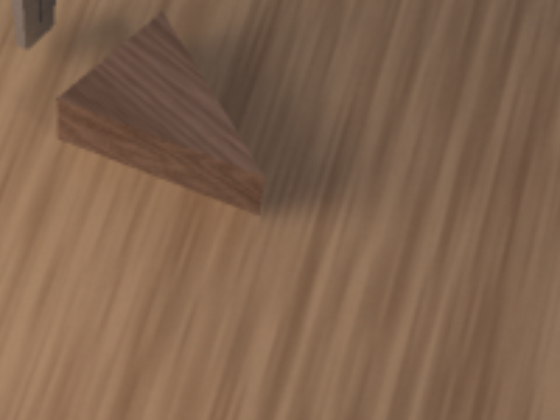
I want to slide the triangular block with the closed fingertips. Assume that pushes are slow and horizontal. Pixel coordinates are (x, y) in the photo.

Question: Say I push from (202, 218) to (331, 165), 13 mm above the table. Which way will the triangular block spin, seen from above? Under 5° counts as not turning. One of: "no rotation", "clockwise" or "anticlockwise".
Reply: anticlockwise
